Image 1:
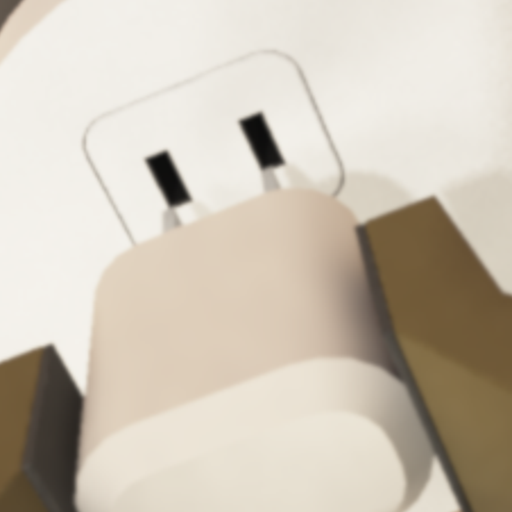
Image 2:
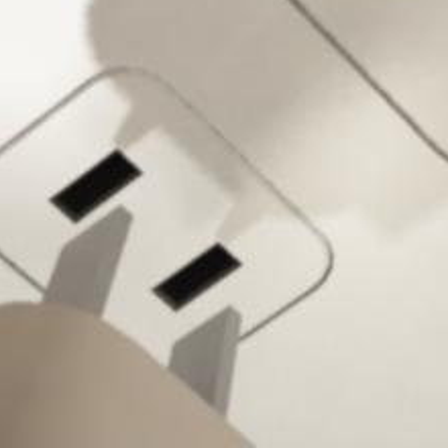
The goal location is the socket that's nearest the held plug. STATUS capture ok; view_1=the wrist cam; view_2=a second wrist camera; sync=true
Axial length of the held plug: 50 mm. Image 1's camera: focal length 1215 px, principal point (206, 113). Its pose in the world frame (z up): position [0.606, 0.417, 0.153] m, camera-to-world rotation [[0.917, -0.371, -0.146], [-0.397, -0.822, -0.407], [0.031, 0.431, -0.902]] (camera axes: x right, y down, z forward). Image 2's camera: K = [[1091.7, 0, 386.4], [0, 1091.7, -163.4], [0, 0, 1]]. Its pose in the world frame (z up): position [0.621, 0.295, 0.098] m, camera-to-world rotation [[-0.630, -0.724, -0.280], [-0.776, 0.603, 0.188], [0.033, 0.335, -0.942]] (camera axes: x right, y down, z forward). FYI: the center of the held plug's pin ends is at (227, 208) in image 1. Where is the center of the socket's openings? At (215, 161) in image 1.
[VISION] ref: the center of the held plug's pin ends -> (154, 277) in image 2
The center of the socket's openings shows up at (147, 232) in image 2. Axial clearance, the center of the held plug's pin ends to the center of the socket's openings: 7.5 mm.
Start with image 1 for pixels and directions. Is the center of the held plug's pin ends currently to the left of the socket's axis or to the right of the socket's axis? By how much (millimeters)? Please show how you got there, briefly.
Tip at (227, 208), socket at (215, 161)
Gap along the axis ≈ 7.5 mm
Pushed straight in, it lands at (224, 178)
Its miss has a component of 7.7 px to the right
Scale that way ≈ 7.99 px/mm
Offset = 7.7 / 7.99 = 1.0 mm
Answer: Right, 1.0 mm
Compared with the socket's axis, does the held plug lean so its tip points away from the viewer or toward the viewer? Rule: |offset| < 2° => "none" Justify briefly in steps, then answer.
If it were straight, the held plug would be seen about 30° from end-on
It's seen about 29° from end-on
Its tail end leans 30 - 29 = 1° toward the viewer, so its tip points away from the viewer
Answer: none
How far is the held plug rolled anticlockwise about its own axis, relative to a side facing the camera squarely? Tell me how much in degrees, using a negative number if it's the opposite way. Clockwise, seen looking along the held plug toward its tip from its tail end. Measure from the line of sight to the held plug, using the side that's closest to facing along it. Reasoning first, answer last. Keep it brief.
Across its tip, its midline runs from (173, 230) to (281, 186)
Square to the camera, that would run from (168, 214) to (285, 202)
So it's rolled about 18° anticlockwise
Answer: 18
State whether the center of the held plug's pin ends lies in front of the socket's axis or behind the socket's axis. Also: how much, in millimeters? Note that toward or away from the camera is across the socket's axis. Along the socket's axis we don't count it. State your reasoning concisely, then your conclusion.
Image 1: tip at (227, 208), socket at (215, 161)
Image 2: tip at (154, 277), socket at (147, 232)
Let g be the gap along the axis, d the offset away from image 1's camera, and s the offset to the right in image 1
s ≈ 1.0 mm
In image 1 it looks 5.8 mm out along the axis: 0.47 g + 0.88 d - 0.01 s = 5.8
In image 2 it looks 3.2 mm out along the axis: 0.65 g - 0.45 d - 0.61 s = 3.2
Solving: g = 7.6 mm, d = 2.5 mm
Answer: Behind, 2.5 mm
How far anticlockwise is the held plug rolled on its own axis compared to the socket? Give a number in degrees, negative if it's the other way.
0
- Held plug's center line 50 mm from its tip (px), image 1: (256, 501)
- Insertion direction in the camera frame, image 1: [-0.03, -0.43, 0.90]
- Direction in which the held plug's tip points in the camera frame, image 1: [-0.03, -0.41, 0.91]
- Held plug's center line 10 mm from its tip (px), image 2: (127, 378)
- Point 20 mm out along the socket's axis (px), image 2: (97, 426)
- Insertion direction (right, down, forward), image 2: [-0.03, -0.34, 0.94]
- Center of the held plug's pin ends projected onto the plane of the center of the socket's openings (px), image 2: (169, 215)
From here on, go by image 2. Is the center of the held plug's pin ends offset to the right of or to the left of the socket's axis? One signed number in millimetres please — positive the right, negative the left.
1.5
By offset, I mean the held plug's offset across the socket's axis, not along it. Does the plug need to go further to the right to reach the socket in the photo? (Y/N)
N
